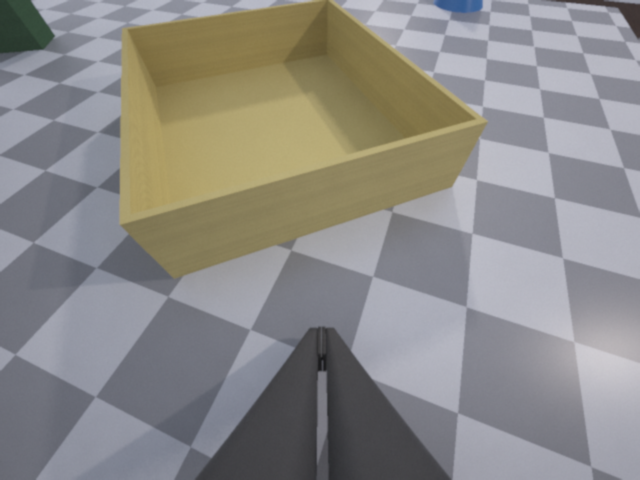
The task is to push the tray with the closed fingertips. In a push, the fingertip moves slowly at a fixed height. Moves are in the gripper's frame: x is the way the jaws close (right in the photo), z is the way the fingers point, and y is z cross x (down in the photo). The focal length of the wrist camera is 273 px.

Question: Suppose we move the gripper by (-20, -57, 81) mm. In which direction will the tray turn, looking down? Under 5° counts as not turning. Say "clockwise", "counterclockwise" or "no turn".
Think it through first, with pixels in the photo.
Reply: The push goes from (321, 334) to (290, 177).
In the photo, it goes mostly up.
The center of mass is at (274, 112). Projected to the push's height, it's at (276, 121).
The push's line passes through the center of mass.
Pushing up, through the center of mass, slides it with almost no turn.
Answer: no turn
